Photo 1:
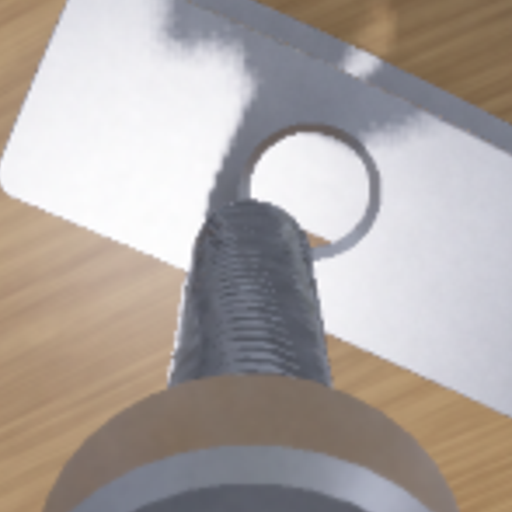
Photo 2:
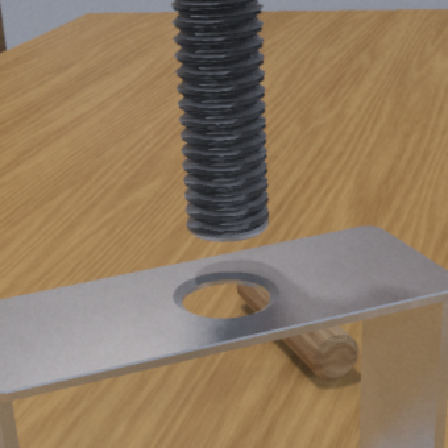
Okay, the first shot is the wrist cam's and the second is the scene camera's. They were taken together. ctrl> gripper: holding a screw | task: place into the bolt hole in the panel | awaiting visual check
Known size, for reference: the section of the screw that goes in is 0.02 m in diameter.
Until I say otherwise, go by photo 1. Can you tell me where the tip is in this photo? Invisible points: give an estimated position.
(250, 254)
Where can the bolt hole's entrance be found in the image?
(310, 192)
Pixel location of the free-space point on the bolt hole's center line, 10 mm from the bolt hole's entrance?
(313, 205)
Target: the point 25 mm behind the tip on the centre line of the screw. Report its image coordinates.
(250, 299)
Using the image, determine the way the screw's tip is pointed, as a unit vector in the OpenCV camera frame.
[0.00, -0.46, 0.89]
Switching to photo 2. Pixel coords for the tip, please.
(228, 227)
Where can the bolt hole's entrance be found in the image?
(225, 293)
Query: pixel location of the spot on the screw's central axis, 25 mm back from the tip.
(222, 123)
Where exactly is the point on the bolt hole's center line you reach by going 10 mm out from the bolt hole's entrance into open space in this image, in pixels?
(223, 253)
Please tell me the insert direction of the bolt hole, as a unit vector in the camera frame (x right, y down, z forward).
[0.07, 0.89, 0.45]
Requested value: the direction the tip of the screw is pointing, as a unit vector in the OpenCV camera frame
[0.08, 0.89, 0.45]
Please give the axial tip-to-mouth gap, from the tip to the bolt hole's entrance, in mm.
11
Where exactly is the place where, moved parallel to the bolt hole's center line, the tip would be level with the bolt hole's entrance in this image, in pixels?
(229, 270)
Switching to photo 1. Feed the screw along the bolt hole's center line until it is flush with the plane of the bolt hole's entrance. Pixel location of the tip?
(251, 238)
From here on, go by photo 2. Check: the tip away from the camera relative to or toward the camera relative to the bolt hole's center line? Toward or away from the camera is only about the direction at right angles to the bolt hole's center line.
away
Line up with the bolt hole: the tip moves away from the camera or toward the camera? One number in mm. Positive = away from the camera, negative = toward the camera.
-13
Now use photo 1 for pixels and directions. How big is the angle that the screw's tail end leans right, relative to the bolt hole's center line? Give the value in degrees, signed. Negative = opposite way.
0
